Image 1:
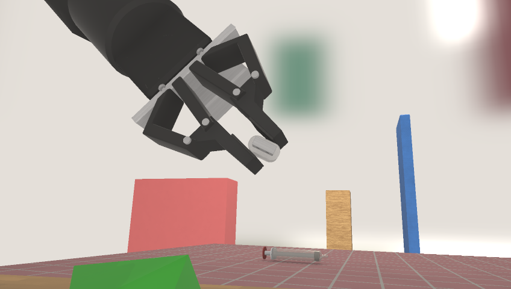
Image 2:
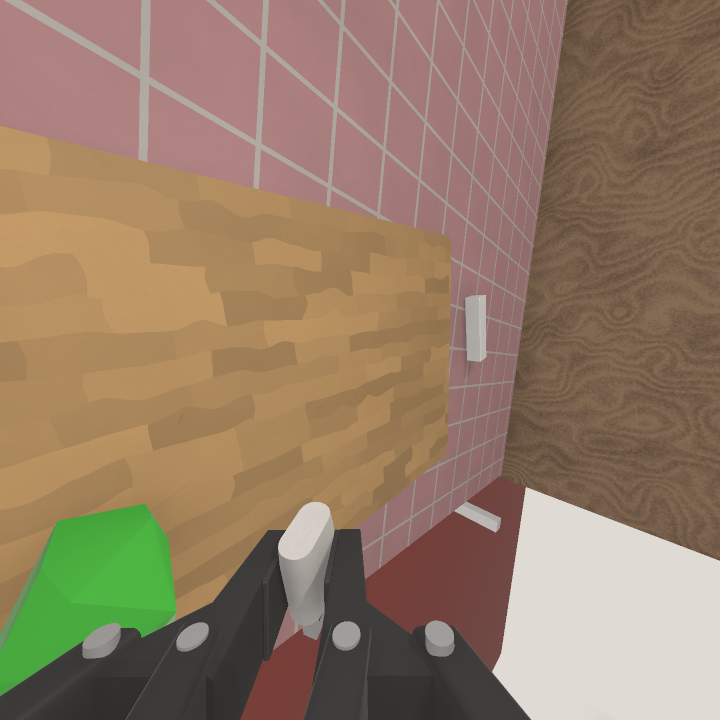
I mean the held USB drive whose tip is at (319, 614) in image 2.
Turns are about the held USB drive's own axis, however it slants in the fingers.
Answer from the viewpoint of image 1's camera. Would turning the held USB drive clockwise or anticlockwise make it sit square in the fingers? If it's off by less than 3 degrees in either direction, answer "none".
clockwise
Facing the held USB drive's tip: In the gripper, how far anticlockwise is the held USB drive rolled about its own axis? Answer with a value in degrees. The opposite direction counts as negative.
+19
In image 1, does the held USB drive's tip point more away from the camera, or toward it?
toward
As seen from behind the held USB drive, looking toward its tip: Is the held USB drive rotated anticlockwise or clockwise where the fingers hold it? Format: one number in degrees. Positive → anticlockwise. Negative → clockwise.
-19
